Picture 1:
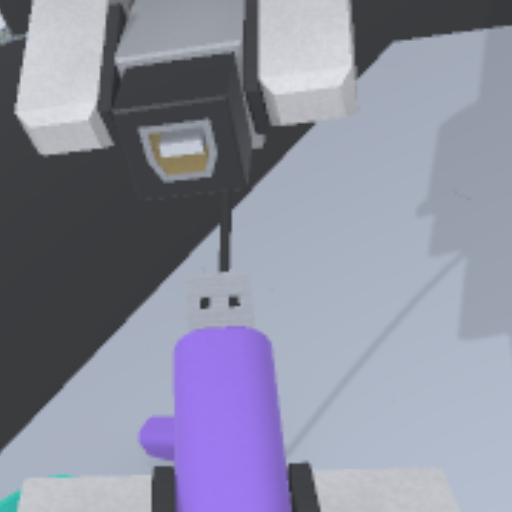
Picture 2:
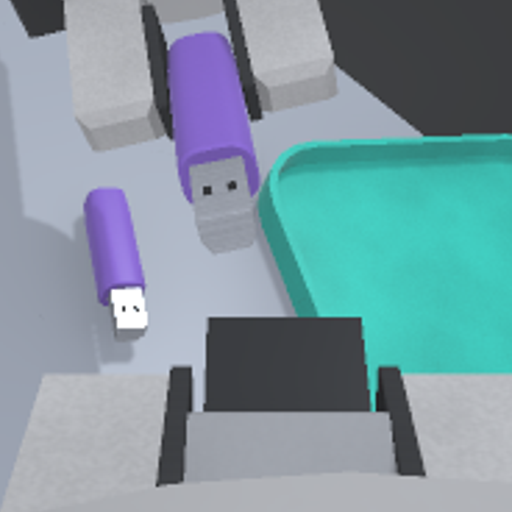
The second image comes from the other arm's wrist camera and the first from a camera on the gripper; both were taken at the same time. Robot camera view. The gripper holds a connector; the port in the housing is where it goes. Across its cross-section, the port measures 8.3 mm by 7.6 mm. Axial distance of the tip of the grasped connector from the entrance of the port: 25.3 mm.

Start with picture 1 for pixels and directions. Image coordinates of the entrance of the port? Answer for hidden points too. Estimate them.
(180, 151)
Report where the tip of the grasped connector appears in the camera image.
(218, 292)
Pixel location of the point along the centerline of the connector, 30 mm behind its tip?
(231, 484)
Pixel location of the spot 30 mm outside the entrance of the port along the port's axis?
(153, 286)
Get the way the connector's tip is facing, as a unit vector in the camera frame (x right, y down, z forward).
[-0.01, -0.67, 0.75]
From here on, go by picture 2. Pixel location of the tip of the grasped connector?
(228, 233)
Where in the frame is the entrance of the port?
(282, 358)
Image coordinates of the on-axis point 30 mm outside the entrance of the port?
(276, 180)
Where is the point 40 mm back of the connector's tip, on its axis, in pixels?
(203, 73)
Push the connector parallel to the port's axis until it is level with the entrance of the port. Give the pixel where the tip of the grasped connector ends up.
(225, 388)
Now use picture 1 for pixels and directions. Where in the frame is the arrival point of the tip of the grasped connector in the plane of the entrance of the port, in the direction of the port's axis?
(233, 179)
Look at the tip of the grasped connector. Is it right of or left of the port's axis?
right
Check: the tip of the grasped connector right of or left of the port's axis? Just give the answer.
right
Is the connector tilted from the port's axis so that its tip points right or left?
left
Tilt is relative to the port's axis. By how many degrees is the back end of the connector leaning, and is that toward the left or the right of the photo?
7.6°, toward the right.
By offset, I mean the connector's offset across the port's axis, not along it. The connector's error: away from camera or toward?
Away from the camera.
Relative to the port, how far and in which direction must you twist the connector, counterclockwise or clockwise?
Twist it 9.2° counterclockwise.
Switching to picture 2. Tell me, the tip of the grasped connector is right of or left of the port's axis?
left
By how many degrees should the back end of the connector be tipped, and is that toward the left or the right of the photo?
7.0°, toward the right.
